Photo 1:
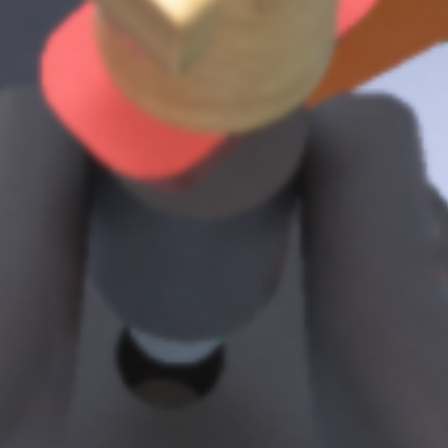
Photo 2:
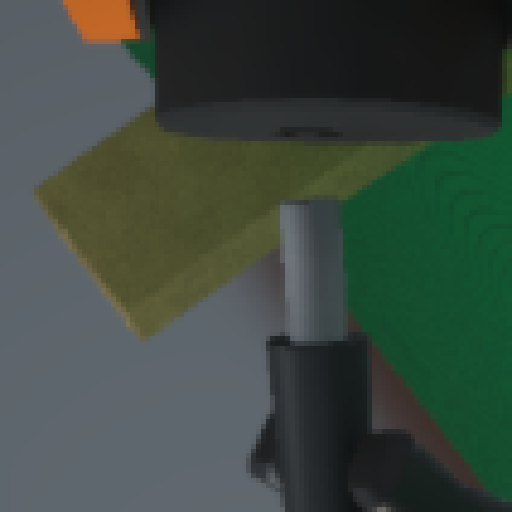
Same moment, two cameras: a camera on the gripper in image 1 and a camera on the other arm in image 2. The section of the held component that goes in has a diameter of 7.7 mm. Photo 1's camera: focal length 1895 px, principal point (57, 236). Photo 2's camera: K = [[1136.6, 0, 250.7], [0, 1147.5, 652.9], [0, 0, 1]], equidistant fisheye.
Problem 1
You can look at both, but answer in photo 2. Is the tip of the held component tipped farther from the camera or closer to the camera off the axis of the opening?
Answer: closer

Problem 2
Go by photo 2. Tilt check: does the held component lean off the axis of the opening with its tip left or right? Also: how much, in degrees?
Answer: 4° left

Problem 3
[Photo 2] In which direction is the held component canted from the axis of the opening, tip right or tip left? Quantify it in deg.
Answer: 4° left
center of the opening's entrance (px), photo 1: (170, 355)
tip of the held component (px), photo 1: (177, 315)
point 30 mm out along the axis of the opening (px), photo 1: (188, 196)
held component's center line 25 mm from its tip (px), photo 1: (190, 211)
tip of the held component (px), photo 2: (309, 199)
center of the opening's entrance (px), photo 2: (308, 132)
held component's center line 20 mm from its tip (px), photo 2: (319, 353)
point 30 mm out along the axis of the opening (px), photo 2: (307, 365)
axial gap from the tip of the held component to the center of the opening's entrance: 8.7 mm
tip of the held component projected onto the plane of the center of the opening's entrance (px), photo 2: (310, 132)
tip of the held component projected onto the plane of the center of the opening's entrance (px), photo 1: (173, 355)
